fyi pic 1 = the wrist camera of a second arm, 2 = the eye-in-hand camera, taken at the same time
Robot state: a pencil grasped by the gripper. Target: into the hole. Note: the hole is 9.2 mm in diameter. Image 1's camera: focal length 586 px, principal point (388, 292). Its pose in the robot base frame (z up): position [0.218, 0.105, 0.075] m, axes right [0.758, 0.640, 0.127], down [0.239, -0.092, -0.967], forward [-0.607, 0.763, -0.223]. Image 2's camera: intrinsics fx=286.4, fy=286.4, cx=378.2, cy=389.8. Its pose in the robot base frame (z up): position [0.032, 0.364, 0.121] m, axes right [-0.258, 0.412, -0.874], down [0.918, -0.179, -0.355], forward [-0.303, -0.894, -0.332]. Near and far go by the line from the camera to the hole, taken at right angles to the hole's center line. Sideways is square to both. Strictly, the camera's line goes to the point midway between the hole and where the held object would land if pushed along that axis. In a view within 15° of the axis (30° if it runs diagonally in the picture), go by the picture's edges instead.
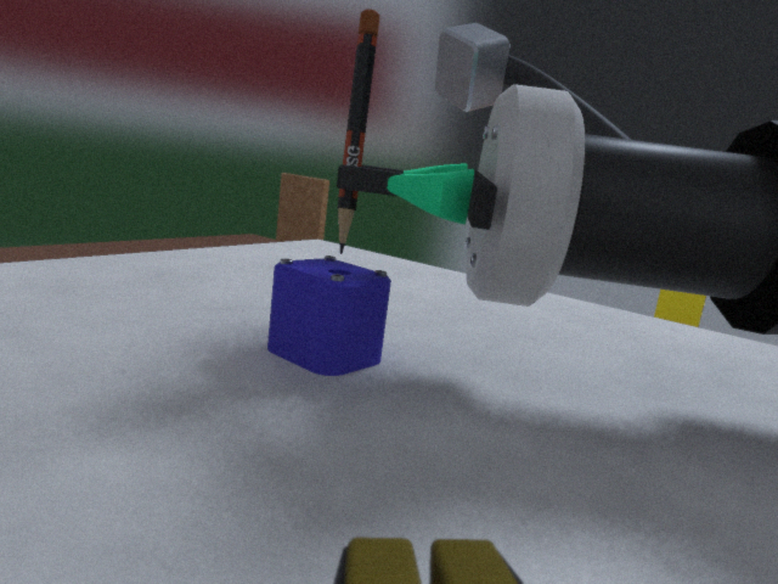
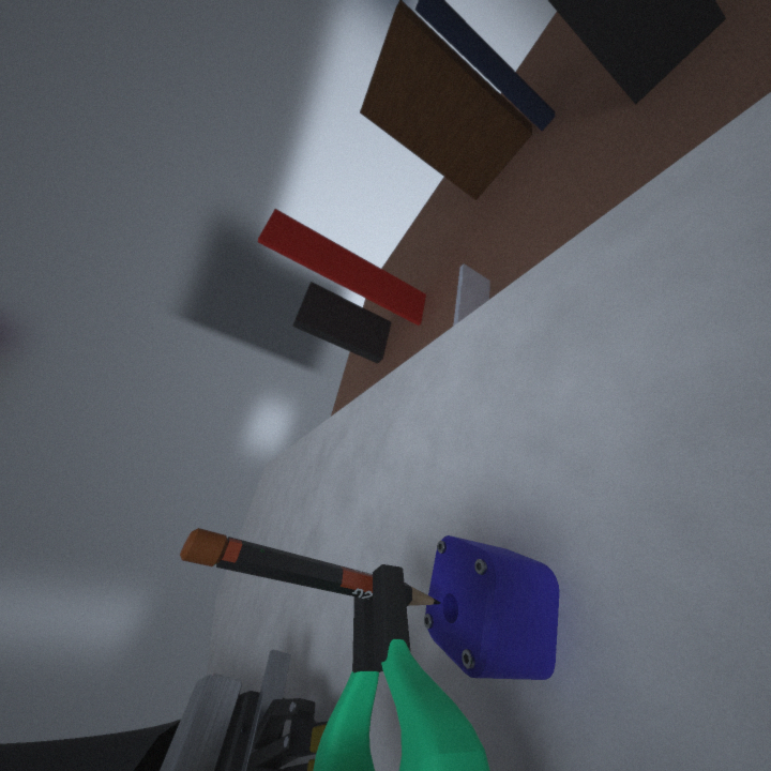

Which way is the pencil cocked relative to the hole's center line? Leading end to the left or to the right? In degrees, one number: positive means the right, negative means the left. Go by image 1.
-0.6
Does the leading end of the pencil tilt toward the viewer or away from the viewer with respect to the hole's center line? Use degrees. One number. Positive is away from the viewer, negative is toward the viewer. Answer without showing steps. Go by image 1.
-9.4
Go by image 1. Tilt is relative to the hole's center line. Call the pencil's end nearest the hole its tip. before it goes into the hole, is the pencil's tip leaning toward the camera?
yes
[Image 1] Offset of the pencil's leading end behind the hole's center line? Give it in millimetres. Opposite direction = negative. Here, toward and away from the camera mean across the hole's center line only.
2.1
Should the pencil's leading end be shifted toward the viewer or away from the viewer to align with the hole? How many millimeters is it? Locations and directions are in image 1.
toward, 2.1 mm
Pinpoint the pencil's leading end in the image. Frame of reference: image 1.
(341, 254)
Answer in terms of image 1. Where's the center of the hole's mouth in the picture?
(339, 272)
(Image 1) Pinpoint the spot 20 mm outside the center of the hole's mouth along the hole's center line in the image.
(345, 219)
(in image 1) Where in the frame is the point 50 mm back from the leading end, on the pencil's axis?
(357, 120)
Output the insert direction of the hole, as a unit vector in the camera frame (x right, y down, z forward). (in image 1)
[-0.13, 0.97, 0.22]
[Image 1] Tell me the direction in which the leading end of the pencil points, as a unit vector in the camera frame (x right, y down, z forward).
[-0.13, 0.99, 0.06]
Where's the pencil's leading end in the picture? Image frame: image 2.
(439, 602)
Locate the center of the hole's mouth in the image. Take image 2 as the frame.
(450, 608)
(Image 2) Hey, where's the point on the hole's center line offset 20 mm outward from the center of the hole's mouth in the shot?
(406, 602)
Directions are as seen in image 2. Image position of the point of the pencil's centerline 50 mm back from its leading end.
(324, 575)
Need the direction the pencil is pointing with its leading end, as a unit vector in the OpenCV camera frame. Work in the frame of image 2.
[0.78, 0.47, 0.41]
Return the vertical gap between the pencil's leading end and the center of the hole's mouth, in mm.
6.4 mm
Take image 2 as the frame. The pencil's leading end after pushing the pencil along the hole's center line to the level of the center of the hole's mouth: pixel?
(453, 604)
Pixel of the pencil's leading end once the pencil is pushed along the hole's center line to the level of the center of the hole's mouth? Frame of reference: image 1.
(339, 270)
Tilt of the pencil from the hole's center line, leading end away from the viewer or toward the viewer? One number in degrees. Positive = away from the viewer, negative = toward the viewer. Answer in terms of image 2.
8.8
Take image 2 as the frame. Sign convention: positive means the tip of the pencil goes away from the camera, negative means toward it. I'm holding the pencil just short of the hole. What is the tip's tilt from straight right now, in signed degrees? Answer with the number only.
8.8
